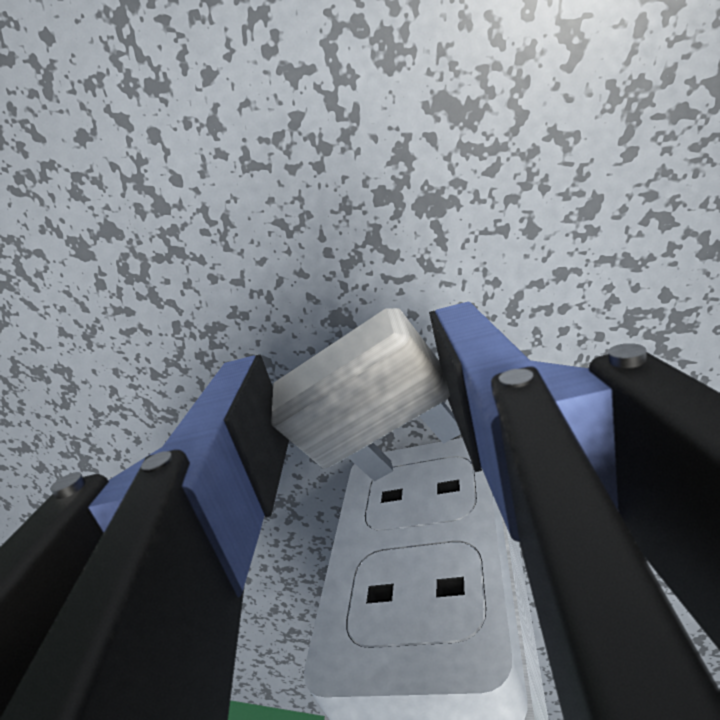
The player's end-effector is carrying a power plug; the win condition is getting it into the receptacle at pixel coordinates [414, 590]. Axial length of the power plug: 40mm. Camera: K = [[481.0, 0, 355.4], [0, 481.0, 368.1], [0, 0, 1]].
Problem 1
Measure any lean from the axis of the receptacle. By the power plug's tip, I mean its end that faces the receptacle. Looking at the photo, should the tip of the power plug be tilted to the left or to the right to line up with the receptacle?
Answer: To the left.
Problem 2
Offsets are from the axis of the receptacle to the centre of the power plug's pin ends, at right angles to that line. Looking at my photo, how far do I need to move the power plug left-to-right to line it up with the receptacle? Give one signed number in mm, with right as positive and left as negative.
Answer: -15.9 mm
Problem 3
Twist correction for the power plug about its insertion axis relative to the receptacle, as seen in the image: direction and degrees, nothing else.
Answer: clockwise 10.3°
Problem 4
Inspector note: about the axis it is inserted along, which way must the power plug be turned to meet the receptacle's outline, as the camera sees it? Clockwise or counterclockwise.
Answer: clockwise
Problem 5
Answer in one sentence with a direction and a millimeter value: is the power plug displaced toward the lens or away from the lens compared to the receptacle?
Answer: It is displaced 3.8 mm away from the lens.
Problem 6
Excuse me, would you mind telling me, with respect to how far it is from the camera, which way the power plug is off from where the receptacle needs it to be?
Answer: Too far from the camera
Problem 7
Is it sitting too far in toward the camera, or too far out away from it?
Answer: Too far out away from it
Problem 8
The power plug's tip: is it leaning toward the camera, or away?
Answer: away
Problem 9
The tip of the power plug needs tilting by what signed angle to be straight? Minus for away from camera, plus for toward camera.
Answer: +7.7°
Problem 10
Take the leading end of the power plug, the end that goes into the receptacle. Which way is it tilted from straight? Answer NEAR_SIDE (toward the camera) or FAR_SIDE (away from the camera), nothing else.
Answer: FAR_SIDE
